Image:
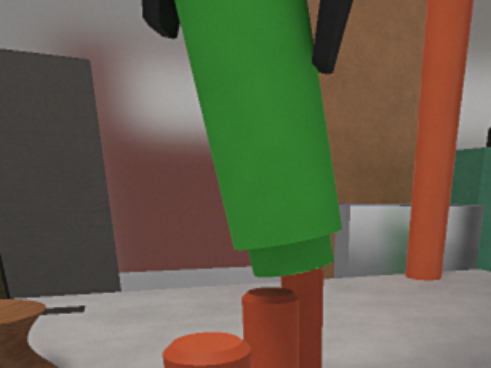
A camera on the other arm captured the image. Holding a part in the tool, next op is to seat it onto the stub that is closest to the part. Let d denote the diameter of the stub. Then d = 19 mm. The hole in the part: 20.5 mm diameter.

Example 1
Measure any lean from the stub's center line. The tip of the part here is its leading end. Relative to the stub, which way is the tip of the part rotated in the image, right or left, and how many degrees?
Right, 11 degrees
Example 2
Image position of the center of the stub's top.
[270, 291]
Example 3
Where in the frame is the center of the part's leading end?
[293, 267]
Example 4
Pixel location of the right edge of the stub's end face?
[293, 291]
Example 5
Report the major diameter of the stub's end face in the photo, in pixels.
45 px
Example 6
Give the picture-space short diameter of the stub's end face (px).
9 px
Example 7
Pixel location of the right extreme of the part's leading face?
[333, 260]
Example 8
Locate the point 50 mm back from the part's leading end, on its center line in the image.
[259, 93]
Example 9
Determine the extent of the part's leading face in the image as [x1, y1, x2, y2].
[253, 258, 334, 277]
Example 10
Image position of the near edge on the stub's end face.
[270, 296]
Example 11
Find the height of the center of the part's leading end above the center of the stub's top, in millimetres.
8.0 mm
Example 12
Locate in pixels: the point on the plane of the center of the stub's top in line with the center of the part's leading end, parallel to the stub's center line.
[294, 292]
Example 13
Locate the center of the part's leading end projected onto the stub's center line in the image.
[269, 267]
